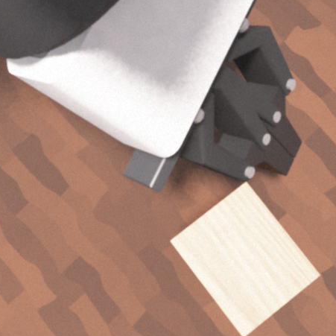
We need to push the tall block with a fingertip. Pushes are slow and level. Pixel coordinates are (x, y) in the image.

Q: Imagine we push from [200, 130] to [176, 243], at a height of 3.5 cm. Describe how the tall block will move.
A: It slides, and turns counterclockwise by about 25° (seen from above).

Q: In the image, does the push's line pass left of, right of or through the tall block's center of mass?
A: Left of it

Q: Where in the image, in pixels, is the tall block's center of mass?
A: [231, 249]

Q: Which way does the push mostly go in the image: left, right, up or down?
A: down
